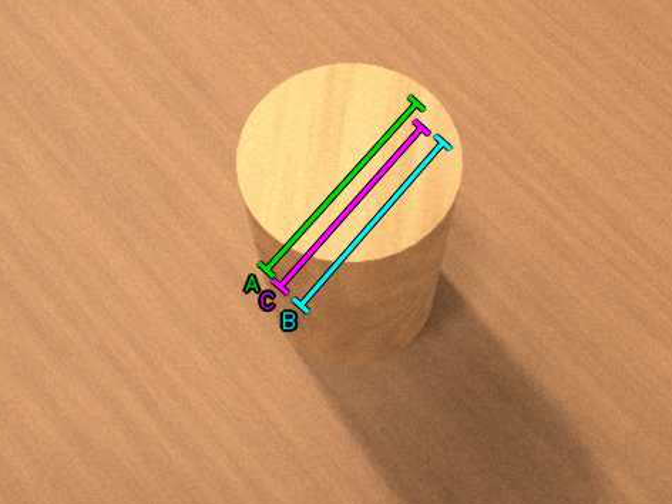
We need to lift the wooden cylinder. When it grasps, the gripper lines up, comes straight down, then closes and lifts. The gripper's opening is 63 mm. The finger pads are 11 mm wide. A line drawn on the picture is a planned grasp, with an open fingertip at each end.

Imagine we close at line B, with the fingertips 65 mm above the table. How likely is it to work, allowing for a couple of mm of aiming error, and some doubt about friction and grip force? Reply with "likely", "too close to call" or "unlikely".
likely
